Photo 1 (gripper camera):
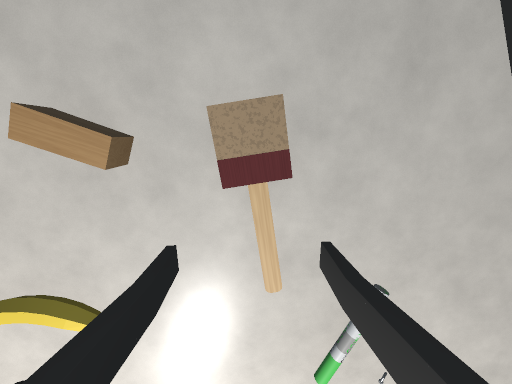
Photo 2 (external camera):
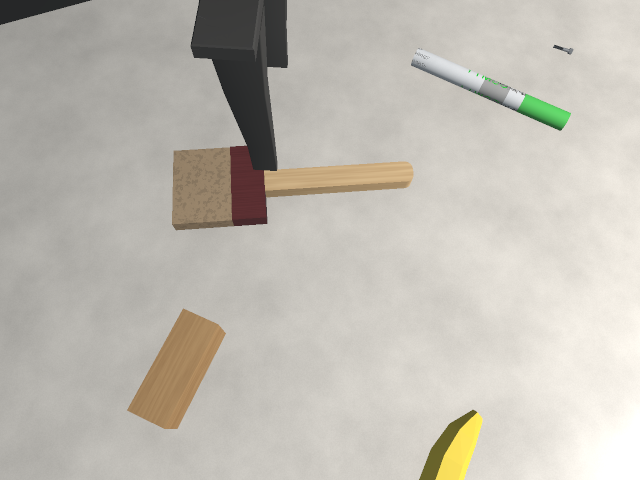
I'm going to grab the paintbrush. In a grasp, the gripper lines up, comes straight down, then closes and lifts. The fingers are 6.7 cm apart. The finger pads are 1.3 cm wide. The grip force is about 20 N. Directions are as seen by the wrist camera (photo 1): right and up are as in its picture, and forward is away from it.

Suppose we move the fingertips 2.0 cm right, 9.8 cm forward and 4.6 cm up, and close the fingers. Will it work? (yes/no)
no

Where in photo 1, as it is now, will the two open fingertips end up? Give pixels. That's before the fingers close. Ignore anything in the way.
(238, 175) and (310, 174)
